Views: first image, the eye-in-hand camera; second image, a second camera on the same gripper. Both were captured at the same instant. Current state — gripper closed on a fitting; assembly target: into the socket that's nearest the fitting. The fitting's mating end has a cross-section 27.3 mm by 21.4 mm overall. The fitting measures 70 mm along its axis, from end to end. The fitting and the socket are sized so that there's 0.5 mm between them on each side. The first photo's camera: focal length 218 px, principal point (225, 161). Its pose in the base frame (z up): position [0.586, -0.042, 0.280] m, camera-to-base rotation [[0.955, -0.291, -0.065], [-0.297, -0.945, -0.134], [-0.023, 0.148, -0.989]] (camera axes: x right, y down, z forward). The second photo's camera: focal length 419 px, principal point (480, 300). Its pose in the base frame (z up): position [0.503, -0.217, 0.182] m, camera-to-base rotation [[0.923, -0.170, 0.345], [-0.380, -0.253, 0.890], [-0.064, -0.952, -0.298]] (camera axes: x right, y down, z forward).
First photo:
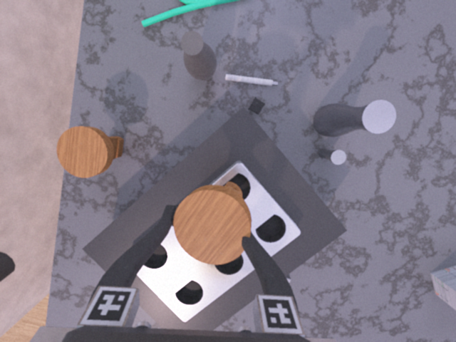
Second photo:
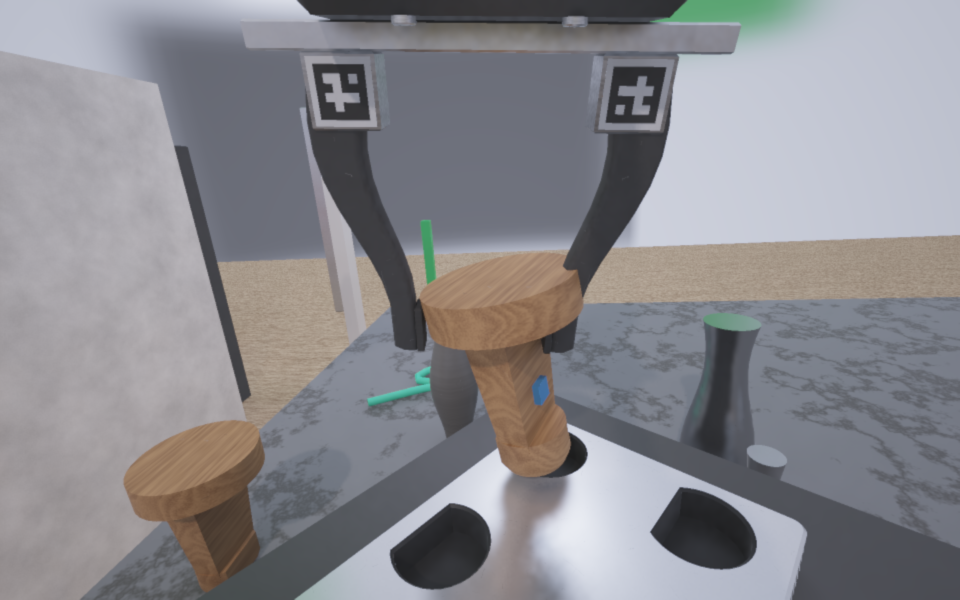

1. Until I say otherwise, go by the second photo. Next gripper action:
Tilt the fitting's back end 8° to the right and 3° away from the viewer, pivoting on its tip. Twist it 14° clockwise, as seen from its back end. Move the fitting 4.9 mm to the right and 6.6 mm away from the viewer. Then slide it straight in.
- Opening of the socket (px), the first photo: (234, 187)
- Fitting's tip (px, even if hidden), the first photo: (228, 194)
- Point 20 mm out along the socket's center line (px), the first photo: (235, 194)
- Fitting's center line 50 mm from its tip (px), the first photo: (217, 215)
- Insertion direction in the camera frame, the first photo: [0.02, -0.15, 0.99]
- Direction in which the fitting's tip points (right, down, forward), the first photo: [0.17, -0.16, 0.97]
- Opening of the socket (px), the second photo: (547, 450)
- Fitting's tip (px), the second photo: (534, 453)
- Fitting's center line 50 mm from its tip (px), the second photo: (509, 332)
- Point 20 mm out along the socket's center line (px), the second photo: (546, 404)
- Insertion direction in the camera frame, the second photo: [0.06, 0.95, 0.30]
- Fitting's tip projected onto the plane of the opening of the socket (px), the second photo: (534, 461)
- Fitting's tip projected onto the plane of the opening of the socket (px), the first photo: (228, 193)
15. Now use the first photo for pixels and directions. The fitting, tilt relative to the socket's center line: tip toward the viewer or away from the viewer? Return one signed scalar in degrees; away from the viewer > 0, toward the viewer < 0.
-1
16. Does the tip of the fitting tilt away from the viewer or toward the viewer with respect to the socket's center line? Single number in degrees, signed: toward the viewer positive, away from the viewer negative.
1
